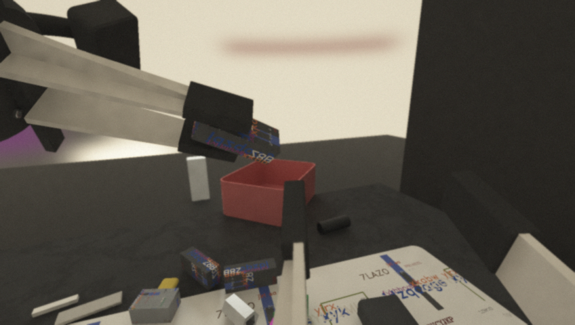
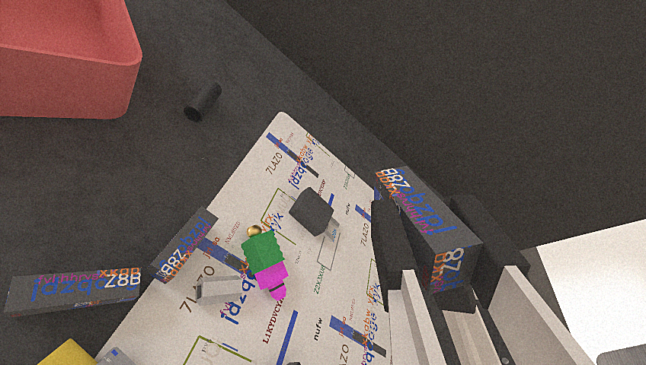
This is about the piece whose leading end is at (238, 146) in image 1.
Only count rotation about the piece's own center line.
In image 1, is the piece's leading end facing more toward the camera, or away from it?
Toward
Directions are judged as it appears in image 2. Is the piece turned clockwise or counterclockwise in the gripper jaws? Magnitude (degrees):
Counterclockwise, 13°
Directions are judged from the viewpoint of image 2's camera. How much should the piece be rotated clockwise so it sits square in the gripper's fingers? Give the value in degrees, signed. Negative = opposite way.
13
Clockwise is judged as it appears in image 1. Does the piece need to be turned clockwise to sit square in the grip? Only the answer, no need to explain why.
No
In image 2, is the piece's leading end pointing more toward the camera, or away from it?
Away
